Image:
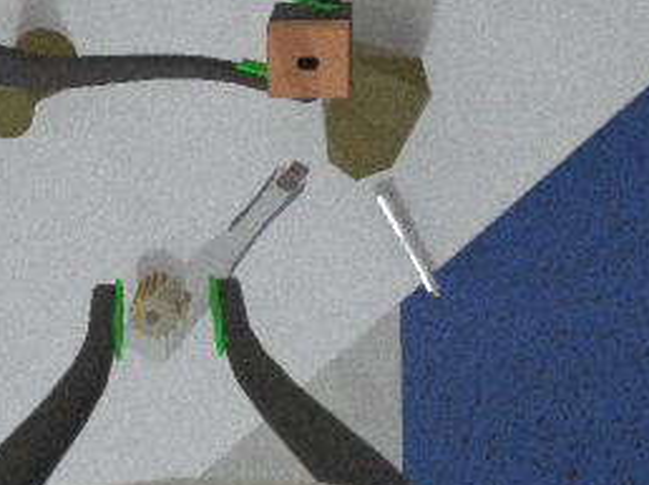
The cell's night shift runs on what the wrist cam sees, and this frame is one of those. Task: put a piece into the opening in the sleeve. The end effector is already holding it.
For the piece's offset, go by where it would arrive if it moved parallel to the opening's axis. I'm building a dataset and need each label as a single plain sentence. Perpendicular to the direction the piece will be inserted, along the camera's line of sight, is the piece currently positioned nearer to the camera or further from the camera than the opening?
It is positioned further from the camera.

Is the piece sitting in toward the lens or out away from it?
out

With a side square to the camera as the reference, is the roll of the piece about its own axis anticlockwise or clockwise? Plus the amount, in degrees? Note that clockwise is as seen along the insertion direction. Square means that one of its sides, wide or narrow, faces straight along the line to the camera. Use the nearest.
Unclear from this view: probably between 3° clockwise and 30° anticlockwise. I'd look again from closer, or from another side.

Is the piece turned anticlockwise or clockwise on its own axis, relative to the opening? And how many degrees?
Unclear from this view: somewhere between 35° clockwise and 2° clockwise. I'd look again from closer, or from another side.

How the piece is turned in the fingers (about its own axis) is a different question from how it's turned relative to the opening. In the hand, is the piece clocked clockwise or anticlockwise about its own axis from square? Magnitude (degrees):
Hard to tell from this view: somewhere between 38° clockwise and 5° clockwise. A closer look or another angle would help.

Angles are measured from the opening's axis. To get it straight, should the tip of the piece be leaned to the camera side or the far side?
Lean it 11° to the far side.

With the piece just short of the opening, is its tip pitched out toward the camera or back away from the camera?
Out toward the camera

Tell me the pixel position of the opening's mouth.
[307, 63]

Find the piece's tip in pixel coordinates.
[300, 167]

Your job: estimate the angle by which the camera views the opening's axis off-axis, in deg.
16

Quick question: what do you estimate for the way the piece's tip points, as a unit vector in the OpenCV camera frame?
[0.47, -0.43, 0.77]

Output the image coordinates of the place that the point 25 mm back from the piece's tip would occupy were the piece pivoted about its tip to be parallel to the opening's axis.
[291, 220]

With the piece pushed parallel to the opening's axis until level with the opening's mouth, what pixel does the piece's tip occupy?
[304, 147]
